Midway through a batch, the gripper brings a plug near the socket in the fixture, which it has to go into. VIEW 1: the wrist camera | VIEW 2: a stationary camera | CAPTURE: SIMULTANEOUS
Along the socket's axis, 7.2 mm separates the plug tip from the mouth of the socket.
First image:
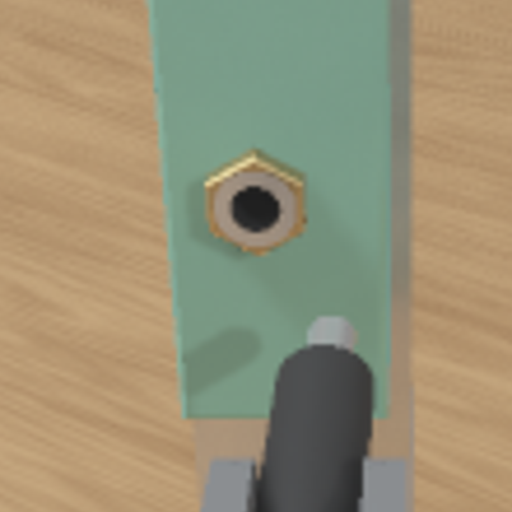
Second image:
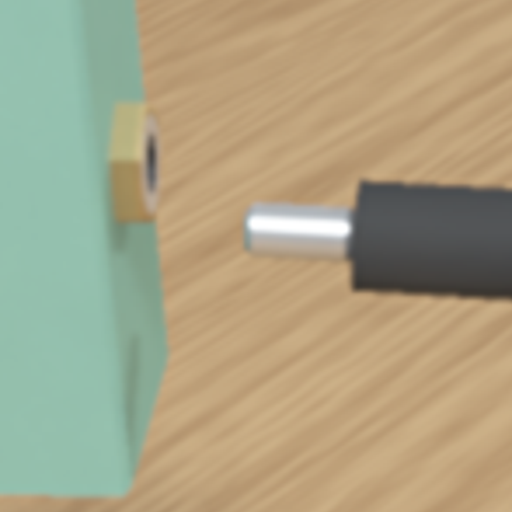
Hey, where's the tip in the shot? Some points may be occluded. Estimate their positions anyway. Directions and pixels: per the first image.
[332, 331]
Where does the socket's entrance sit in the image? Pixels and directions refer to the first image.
[255, 209]
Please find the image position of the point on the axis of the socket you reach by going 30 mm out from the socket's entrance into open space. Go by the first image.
[231, 340]
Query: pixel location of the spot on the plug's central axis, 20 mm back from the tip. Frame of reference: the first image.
[319, 434]
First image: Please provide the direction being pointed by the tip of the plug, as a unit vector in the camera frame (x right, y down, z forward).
[0.03, -0.59, 0.81]
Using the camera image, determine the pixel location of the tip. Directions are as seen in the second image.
[245, 229]
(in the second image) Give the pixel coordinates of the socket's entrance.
[151, 163]
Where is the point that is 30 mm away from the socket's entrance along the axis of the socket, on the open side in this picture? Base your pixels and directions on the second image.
[472, 159]
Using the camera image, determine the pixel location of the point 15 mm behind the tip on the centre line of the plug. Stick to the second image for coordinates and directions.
[397, 238]
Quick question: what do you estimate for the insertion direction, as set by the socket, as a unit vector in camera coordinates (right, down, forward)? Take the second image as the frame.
[-0.96, -0.01, 0.26]
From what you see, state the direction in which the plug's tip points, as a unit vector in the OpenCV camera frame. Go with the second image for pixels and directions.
[-0.97, -0.07, 0.25]
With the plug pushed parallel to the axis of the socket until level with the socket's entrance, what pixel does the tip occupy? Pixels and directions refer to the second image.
[175, 229]
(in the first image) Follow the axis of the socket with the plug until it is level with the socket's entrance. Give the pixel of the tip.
[335, 301]
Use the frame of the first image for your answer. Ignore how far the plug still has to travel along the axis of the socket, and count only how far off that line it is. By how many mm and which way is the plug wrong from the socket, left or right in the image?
11 mm right
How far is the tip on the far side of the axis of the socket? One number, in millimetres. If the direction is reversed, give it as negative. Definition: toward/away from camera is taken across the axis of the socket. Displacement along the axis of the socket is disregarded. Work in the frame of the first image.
11
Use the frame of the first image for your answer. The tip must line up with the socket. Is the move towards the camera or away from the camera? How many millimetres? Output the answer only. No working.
11 mm towards
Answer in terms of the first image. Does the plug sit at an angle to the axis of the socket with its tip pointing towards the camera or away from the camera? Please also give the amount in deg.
4° towards
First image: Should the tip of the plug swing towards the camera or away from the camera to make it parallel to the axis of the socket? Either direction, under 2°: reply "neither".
away
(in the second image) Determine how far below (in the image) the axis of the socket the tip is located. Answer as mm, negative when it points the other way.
7
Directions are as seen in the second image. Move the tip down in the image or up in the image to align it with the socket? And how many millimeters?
7 mm up
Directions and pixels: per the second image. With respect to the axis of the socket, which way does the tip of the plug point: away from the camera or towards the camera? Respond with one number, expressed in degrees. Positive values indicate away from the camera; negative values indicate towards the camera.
0
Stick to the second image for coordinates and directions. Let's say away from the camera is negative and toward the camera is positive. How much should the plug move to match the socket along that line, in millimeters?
+14 mm
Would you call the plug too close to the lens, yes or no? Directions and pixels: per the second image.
No
